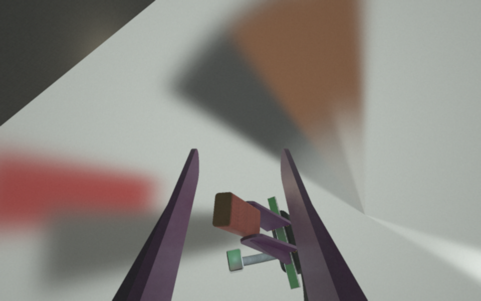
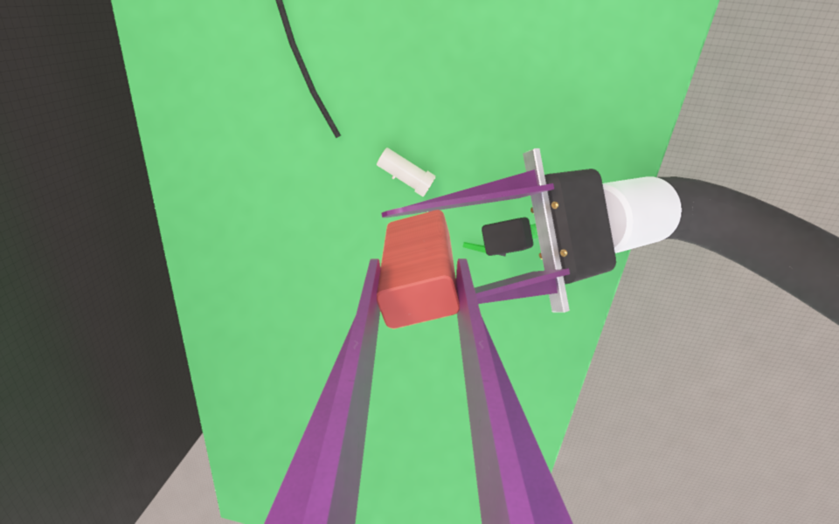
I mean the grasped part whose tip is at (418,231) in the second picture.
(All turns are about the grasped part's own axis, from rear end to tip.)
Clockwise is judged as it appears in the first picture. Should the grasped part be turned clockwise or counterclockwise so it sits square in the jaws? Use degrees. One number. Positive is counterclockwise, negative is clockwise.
+16
